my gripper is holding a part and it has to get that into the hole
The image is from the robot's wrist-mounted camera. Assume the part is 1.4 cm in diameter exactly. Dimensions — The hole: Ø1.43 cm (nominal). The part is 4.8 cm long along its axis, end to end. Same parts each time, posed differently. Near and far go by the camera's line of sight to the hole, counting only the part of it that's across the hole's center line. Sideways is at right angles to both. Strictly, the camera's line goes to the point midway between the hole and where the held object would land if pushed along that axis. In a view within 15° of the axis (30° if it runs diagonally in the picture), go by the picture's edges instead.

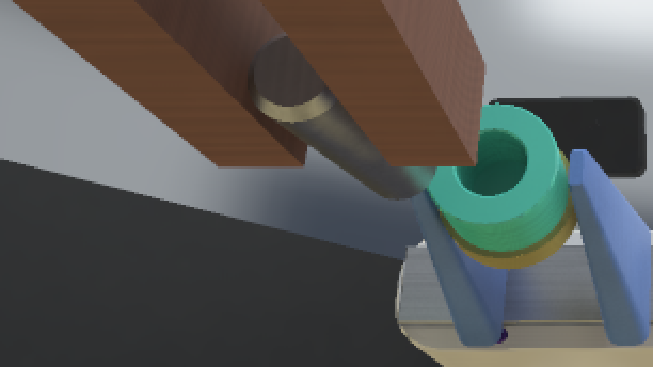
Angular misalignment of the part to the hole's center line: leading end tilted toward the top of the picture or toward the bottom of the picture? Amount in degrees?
8° up

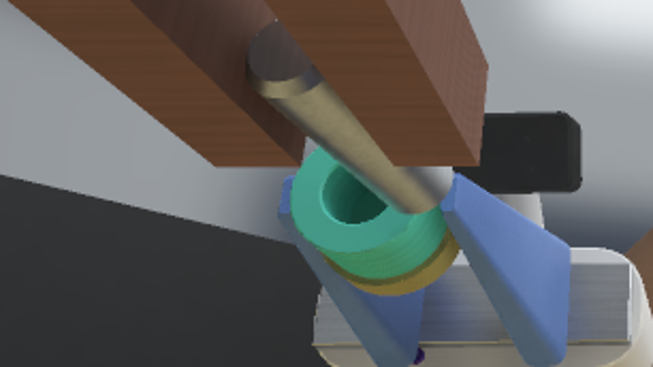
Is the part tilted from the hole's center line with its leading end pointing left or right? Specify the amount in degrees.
5° right
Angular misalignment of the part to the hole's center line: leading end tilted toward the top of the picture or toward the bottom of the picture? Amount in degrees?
0°

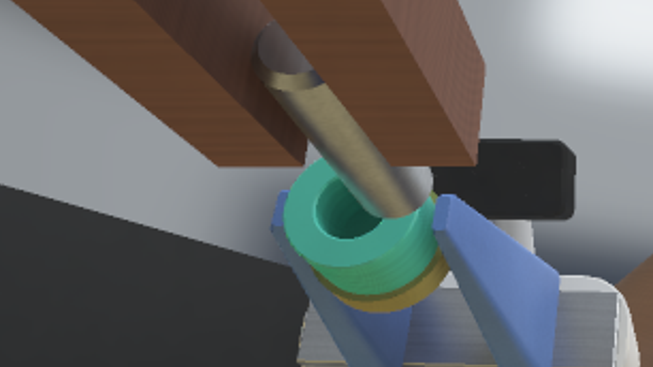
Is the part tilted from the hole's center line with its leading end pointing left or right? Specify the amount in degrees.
1° left

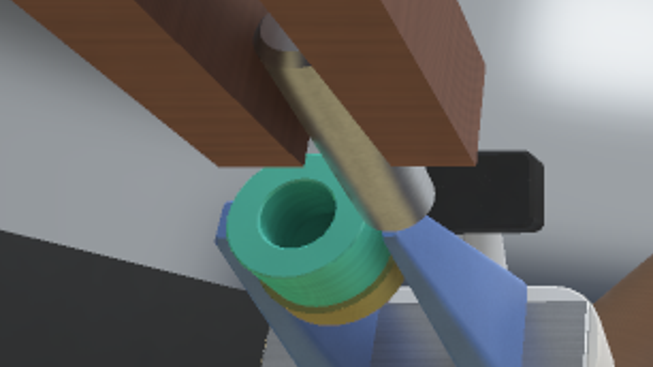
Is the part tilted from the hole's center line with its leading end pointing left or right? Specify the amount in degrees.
4° left
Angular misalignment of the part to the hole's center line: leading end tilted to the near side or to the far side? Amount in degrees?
5° to the near side

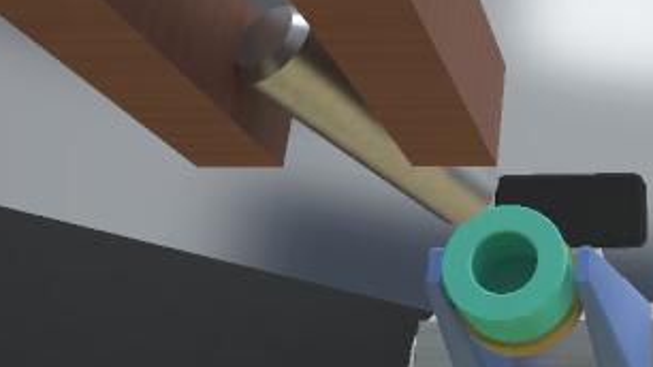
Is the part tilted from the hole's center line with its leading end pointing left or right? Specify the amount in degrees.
17° right
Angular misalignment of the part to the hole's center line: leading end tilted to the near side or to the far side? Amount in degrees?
19° to the near side

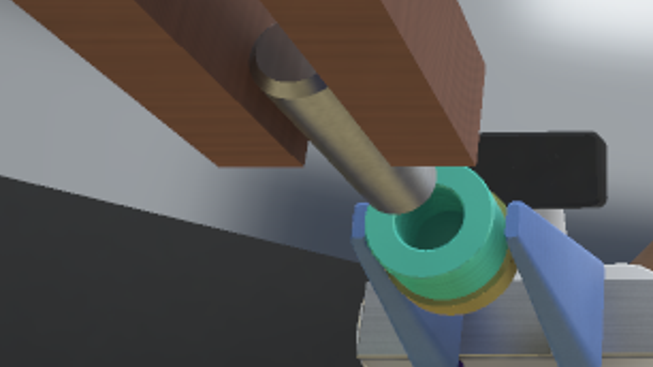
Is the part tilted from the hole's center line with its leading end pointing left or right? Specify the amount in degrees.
0°
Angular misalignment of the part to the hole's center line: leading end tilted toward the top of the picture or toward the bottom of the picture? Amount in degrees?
0°

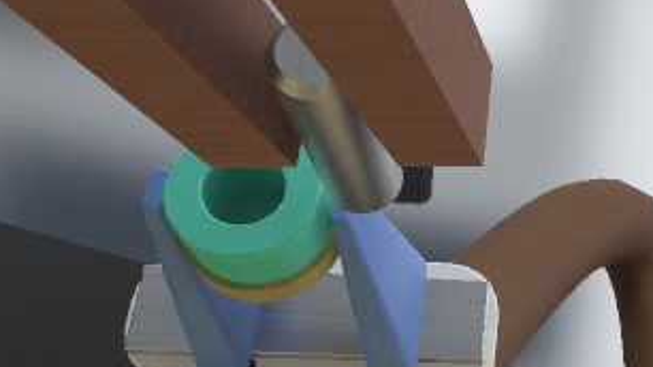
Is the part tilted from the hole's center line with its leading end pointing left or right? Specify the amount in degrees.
2° right
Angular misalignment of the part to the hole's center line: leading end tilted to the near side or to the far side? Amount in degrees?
1° to the far side

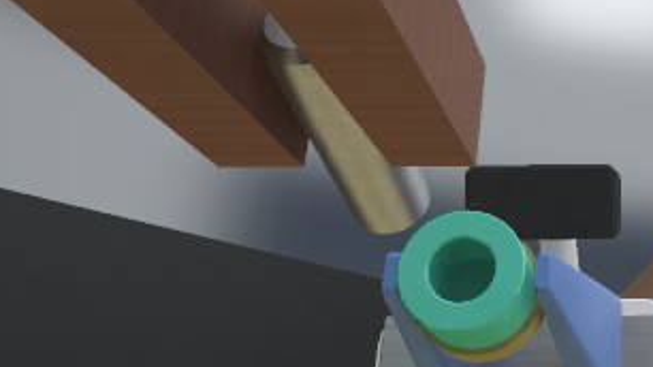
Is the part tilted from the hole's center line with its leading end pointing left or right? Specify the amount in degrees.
0°
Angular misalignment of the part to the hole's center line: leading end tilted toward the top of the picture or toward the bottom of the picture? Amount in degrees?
12° down
